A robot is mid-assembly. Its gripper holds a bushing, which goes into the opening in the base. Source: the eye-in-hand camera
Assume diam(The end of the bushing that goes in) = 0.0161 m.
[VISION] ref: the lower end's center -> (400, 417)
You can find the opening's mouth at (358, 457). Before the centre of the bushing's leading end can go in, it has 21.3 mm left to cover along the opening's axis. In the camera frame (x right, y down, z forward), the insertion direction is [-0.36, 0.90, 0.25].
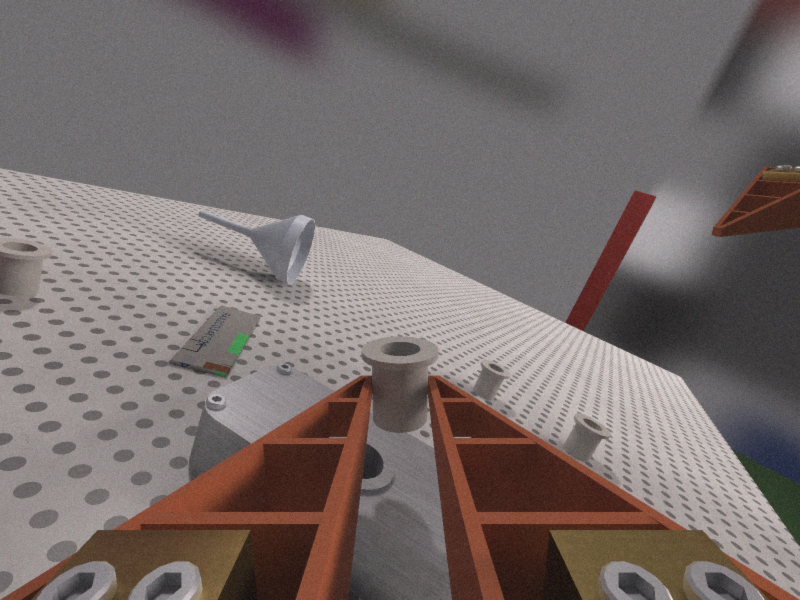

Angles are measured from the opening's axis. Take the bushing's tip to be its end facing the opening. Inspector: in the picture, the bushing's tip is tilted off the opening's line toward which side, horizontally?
Right
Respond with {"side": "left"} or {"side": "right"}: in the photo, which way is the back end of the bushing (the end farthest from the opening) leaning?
{"side": "left"}
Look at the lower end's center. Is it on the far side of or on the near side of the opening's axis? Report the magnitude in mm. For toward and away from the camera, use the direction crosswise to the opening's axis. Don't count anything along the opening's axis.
3.4 mm to the near side
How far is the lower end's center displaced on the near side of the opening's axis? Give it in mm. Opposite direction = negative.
3.4
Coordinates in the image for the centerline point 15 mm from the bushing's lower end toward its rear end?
(400, 370)
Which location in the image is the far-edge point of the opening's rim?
(365, 442)
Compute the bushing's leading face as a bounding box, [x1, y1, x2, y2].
[372, 404, 427, 432]
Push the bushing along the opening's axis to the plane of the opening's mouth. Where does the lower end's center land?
(375, 473)
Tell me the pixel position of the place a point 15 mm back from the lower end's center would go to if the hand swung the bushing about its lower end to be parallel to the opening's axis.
(418, 374)
